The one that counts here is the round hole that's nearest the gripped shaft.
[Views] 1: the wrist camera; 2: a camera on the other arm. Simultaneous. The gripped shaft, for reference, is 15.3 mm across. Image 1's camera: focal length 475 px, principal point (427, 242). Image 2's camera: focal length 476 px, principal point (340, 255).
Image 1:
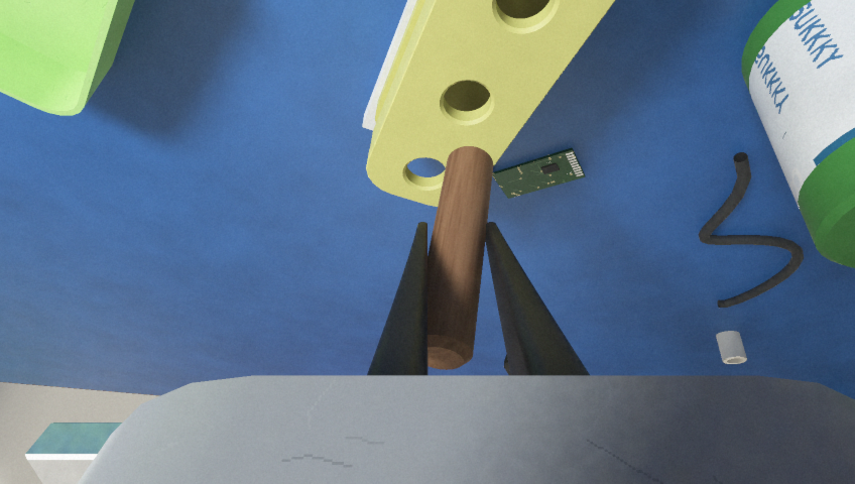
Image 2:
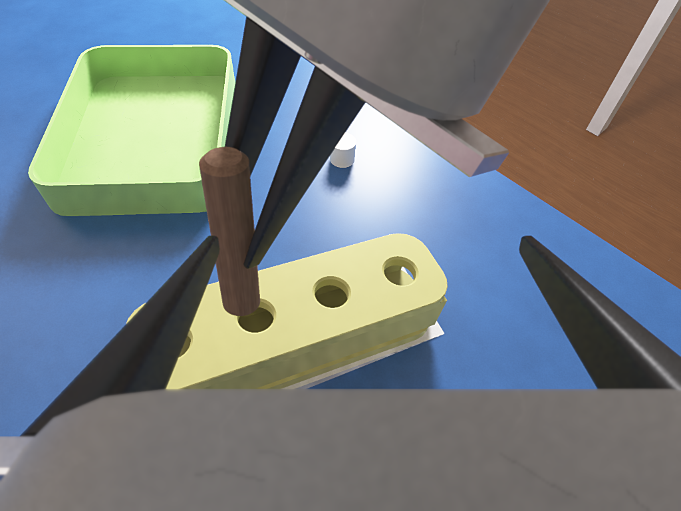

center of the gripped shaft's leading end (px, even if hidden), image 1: (470, 160)
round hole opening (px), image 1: (466, 103)
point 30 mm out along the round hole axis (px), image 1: (467, 165)
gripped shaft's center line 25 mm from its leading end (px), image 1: (462, 215)
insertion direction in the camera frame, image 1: [0.05, -0.81, 0.59]
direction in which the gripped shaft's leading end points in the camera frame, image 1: [0.16, -0.76, 0.63]
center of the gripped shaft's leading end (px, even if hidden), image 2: (241, 304)
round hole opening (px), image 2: (255, 315)
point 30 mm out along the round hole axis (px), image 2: (252, 277)
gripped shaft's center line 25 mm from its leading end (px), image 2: (236, 262)
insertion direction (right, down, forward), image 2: [-0.10, 0.61, 0.78]
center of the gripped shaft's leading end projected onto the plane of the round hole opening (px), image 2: (244, 327)
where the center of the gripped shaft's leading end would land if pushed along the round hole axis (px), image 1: (470, 121)
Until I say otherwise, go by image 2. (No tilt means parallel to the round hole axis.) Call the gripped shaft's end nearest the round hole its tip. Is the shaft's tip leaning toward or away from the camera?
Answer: It's leaning toward the camera.
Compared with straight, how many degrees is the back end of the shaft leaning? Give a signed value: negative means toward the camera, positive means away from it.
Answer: +7°
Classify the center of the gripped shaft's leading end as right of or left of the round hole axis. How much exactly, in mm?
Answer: 5 mm left
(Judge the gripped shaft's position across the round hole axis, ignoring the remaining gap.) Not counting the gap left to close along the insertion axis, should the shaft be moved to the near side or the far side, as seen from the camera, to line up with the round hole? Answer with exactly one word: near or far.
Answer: far
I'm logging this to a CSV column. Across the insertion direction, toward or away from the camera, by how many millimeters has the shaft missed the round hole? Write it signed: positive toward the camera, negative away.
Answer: 6
